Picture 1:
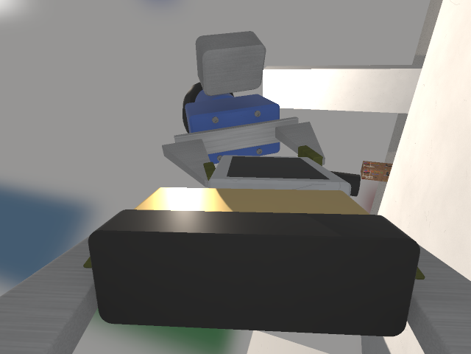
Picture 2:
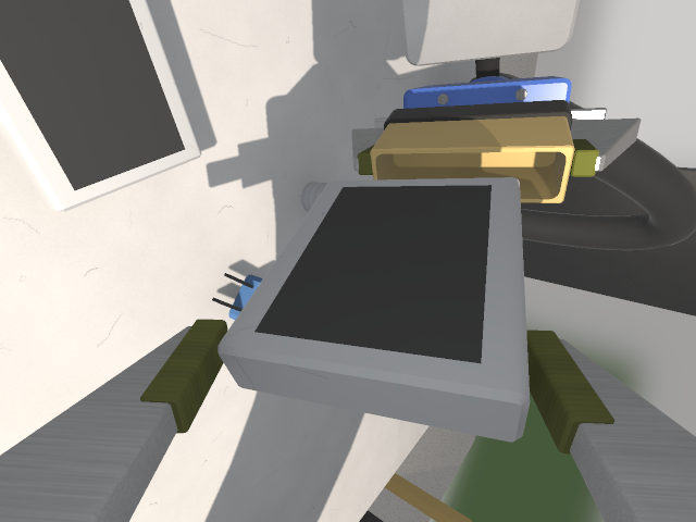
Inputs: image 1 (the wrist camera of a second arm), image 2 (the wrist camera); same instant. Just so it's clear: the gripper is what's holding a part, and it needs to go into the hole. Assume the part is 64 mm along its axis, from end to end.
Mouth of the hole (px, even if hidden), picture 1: (248, 215)
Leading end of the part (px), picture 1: (278, 198)
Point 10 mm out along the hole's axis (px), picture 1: (249, 204)
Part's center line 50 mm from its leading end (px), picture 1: (267, 171)
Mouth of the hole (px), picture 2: (462, 175)
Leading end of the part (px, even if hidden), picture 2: (417, 198)
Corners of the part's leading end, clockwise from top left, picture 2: (331, 182), (515, 179), (511, 215), (338, 213)
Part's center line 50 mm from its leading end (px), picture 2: (374, 330)
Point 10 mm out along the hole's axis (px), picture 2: (458, 191)
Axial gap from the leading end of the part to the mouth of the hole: 15.5 mm
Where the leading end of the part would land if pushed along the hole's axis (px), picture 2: (426, 173)
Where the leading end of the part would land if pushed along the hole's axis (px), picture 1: (283, 214)

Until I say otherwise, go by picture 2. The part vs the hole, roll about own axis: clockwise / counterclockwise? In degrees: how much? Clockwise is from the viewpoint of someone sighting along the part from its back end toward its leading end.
Counterclockwise, 1.1°

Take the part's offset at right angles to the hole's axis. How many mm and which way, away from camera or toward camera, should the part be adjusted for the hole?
2.3 mm toward the camera.

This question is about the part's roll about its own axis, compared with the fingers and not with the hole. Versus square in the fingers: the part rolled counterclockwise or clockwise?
Counterclockwise

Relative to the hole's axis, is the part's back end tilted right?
Yes

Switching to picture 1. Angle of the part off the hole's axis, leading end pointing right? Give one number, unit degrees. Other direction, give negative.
1.5

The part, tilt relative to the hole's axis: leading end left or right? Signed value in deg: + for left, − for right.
-1.5
